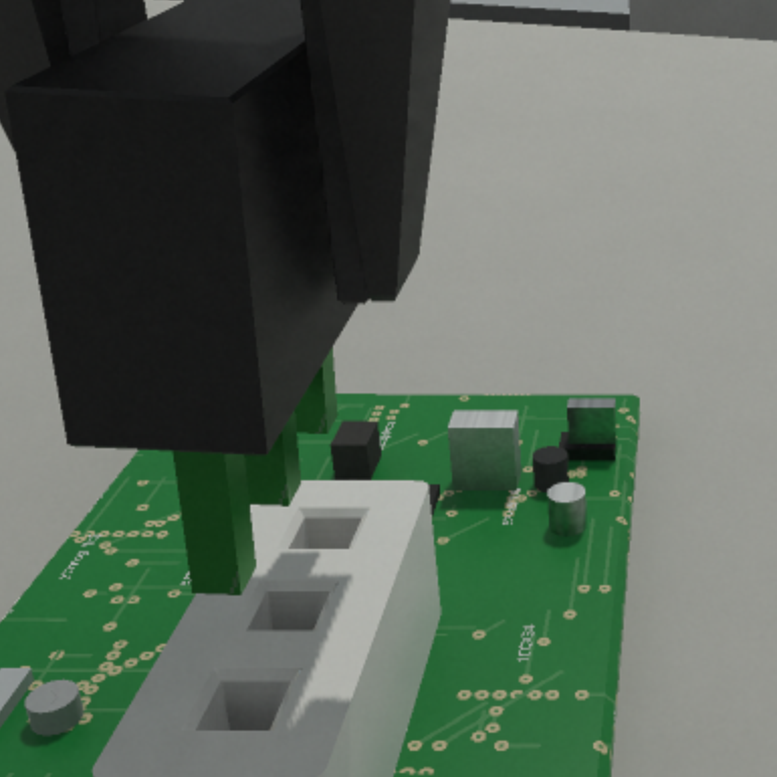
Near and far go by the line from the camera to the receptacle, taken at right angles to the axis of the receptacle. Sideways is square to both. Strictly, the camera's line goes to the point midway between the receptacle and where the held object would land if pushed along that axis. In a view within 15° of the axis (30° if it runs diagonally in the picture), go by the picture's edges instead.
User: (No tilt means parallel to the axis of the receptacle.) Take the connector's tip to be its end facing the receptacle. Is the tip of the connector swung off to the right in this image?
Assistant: No.
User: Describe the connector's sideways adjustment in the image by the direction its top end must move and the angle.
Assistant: Left, 3°
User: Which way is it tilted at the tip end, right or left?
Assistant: left
